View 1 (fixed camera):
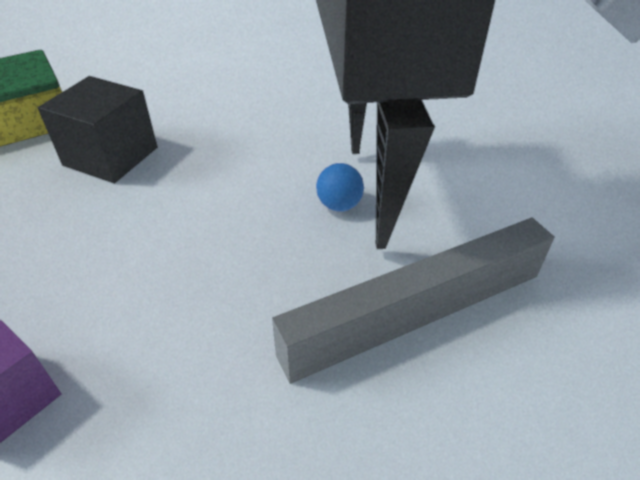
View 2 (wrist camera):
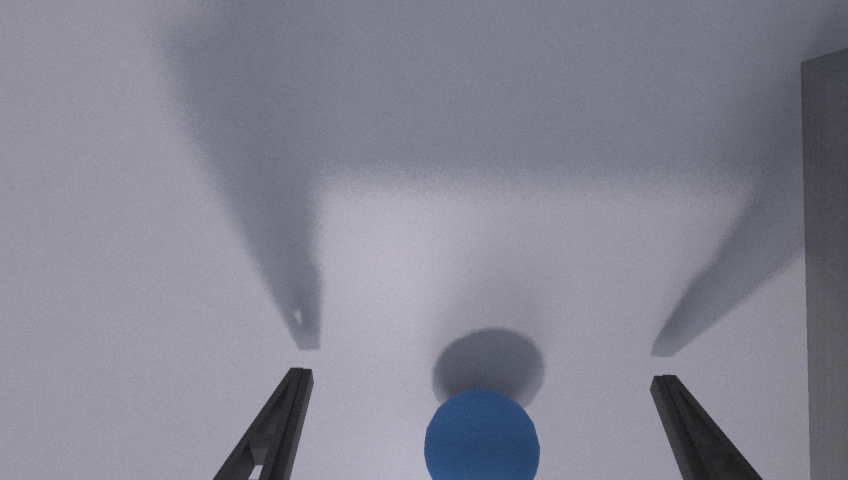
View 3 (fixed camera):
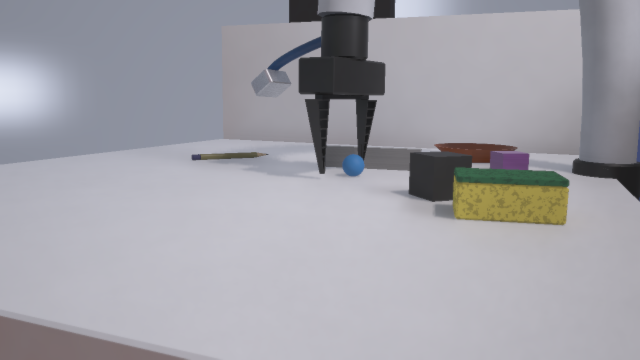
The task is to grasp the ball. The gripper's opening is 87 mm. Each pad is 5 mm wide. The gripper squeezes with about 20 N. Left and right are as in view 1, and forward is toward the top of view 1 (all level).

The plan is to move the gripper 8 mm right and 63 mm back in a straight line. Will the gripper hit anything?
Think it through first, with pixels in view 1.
Path of the gripper's tip: [366, 194] to [387, 268]
Height above the table: 7 mm to 7 mm
After 30 mm, a finger hits the bar at [408, 264].
Answer: Yes.
